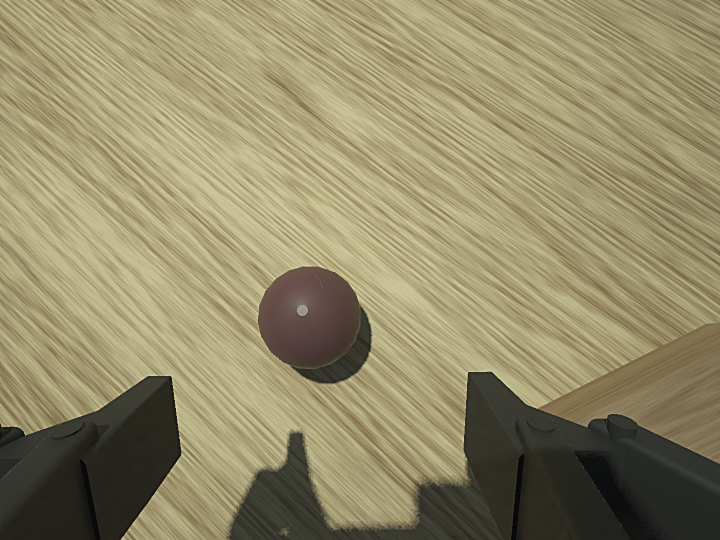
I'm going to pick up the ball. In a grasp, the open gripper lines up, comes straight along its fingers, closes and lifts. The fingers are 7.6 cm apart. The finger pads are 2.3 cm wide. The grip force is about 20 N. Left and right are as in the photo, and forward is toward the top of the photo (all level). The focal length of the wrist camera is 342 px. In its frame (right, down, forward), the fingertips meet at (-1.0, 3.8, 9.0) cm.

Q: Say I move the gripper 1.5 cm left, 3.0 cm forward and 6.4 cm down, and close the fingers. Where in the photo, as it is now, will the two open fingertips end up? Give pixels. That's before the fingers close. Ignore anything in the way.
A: (223, 321) and (386, 319)

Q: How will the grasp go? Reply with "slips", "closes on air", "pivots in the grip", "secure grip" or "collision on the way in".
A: secure grip
